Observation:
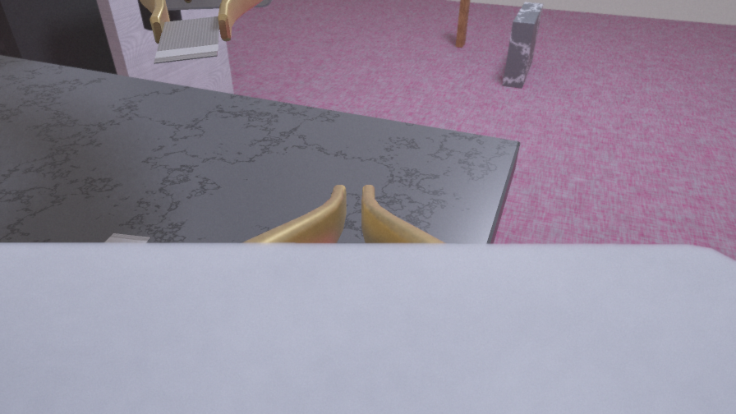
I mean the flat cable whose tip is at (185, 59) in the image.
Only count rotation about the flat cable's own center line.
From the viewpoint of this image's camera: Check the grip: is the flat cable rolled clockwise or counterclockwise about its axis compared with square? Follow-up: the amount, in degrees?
4° counterclockwise
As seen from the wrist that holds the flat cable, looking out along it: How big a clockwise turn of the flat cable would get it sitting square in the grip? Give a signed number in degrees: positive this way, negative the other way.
-4
